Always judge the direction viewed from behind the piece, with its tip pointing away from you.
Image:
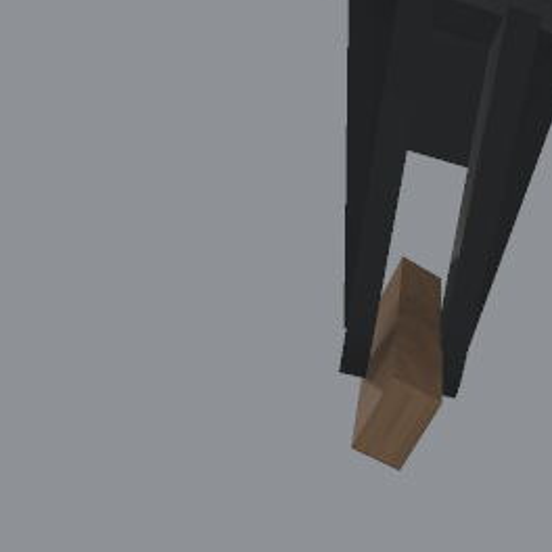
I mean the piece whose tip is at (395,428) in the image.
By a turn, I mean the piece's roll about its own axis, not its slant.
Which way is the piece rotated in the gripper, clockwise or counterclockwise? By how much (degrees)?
counterclockwise, 16°
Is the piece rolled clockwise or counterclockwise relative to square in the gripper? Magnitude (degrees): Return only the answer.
counterclockwise, 16°
